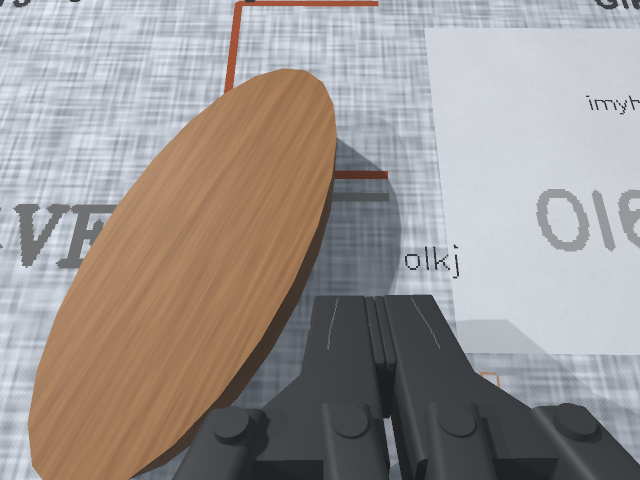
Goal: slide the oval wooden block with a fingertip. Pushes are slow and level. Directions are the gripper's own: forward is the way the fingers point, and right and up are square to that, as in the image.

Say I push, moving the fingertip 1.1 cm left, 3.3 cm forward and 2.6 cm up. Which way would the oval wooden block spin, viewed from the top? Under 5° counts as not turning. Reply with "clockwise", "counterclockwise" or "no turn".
counterclockwise

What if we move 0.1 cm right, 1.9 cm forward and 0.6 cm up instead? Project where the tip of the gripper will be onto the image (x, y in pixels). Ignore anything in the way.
[368, 249]

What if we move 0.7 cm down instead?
[370, 348]
